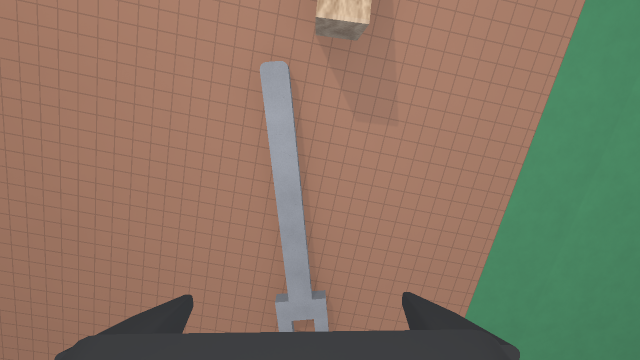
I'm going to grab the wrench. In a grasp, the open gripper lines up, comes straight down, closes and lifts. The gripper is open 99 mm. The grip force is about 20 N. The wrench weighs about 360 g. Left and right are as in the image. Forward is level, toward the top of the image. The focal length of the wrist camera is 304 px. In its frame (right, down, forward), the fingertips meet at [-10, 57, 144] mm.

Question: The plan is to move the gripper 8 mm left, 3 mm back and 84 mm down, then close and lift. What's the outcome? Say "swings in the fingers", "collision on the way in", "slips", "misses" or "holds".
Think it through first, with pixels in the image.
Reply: Open fingertips: [226, 231] and [359, 230]
Their height above the table: 4 mm
Way in: clear.
The fingers overlap it by 6 mm from their tips.
Width at the pads: 17 mm
Once gripped, the pads press on it about 5° from head-on.
Weight: about 360 g
Center of mass: [293, 230], 1 mm horizontally from the middle of where it's gripped
The pads can hold that.
Answer: holds

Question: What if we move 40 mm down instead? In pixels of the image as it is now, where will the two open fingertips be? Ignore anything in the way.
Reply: [218, 257] and [383, 255]
